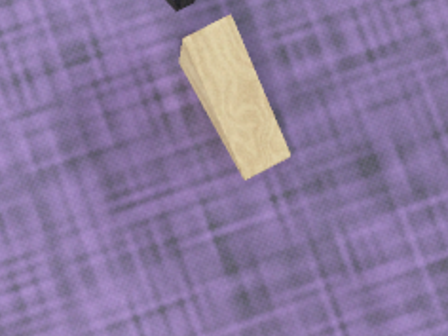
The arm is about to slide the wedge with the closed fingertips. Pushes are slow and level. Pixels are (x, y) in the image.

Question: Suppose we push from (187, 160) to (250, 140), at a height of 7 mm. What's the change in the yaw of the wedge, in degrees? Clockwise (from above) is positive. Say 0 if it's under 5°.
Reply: -24
